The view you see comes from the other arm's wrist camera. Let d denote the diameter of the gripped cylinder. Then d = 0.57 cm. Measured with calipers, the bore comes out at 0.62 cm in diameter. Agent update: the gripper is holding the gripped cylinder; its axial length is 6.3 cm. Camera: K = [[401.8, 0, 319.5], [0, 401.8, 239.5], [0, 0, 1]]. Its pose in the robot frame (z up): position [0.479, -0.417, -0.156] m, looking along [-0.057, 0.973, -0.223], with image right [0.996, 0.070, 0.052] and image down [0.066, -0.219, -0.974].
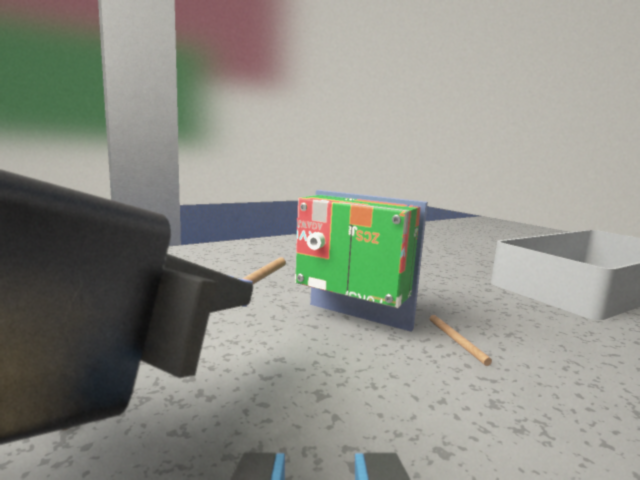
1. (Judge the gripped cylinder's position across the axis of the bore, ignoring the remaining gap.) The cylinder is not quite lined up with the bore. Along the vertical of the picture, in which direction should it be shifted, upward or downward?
Upward
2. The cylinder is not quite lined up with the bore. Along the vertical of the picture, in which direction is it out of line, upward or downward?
Downward
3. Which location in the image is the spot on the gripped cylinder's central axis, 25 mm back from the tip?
(254, 277)
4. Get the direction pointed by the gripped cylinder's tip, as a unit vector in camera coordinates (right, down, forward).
[0.51, -0.30, 0.81]
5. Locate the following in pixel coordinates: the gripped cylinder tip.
(282, 261)
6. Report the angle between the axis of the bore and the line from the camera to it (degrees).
32°
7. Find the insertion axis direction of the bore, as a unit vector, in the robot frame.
[0.43, 0.90, 0.00]
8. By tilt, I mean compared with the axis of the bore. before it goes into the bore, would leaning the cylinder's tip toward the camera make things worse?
yes
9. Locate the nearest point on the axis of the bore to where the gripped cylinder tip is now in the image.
(282, 252)
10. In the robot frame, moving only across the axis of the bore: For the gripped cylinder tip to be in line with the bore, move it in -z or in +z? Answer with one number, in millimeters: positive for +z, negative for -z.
6
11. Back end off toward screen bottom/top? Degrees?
Toward screen bottom, 7°
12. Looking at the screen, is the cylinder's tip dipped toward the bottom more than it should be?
No
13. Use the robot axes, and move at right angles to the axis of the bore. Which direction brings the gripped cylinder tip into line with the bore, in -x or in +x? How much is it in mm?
0 mm
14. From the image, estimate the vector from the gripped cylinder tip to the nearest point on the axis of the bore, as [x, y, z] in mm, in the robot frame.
[0.1, 0.0, 5.7]
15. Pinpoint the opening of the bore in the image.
(313, 241)
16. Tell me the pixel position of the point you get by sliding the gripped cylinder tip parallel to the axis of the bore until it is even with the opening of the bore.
(313, 250)
